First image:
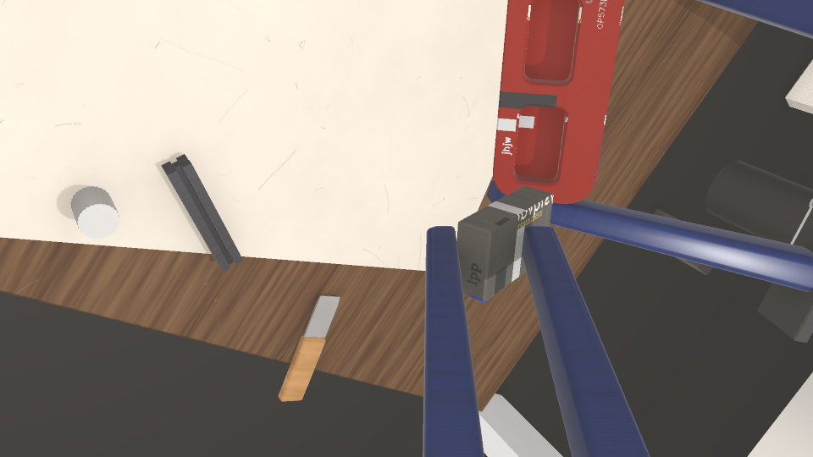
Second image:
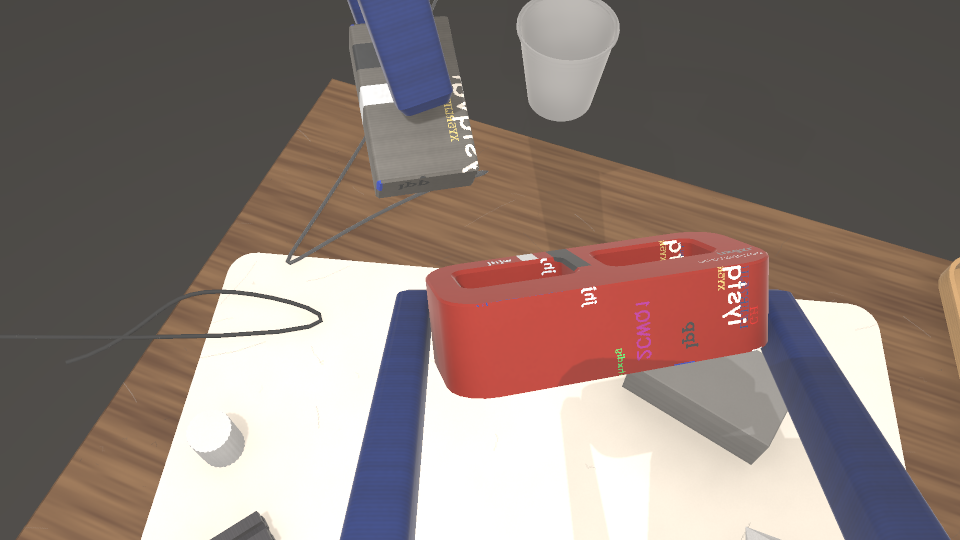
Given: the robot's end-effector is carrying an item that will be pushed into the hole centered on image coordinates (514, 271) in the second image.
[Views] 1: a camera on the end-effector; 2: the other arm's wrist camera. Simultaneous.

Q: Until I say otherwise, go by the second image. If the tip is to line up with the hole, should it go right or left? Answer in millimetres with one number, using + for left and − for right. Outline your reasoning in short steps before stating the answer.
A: Tip at x=427, y=184, hole at x=514, y=271
Gap along the axis ≈ 17.4 mm
Pushed straight in, it lands at x=437, y=284
Its miss has a component of 77.1 px left
Scale that way ≈ 5.71 px/mm
Offset = 77.1 / 5.71 = 13.5 mm
Final answer: -13.5
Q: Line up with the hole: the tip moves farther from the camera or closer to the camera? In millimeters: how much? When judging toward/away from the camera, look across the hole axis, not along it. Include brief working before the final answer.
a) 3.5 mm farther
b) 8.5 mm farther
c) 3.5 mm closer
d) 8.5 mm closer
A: The second image: tip at x=427, y=184, hole at x=514, y=271
The first image: tip at x=534, y=221, hole at x=538, y=146
Let g be the gap along the axis, d the offset away from the second image's camera, and s the offset to the right in the second image
s ≈ -13.5 mm
In the second image it looks 15.6 mm out along the axis: 0.96 g + 0.27 d + 0.01 s = 15.6
In the first image it looks -0.4 mm across the axis (right is positive): -0.96 d + 0.28 s = -0.4
Solving: g = 17.4 mm, d = -3.5 mm
Final answer: a
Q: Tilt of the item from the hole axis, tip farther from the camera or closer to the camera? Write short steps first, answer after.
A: If it were straight, the item would be seen about 82° from end-on
It's seen about 108° from end-on
Its rear end leans 108 - 82 = 26° farther from the camera, so its tip points closer to the camera
Final answer: Closer
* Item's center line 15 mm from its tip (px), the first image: x=503, y=241
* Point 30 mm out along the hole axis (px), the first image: x=537, y=184
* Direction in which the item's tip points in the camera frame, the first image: [0.62, -0.32, 0.72]
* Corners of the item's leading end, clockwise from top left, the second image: x=380, y=183, x=477, y=170, x=470, y=185, x=378, y=198
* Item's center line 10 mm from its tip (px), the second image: x=416, y=129
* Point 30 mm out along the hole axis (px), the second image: x=500, y=99
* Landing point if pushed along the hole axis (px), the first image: x=535, y=196
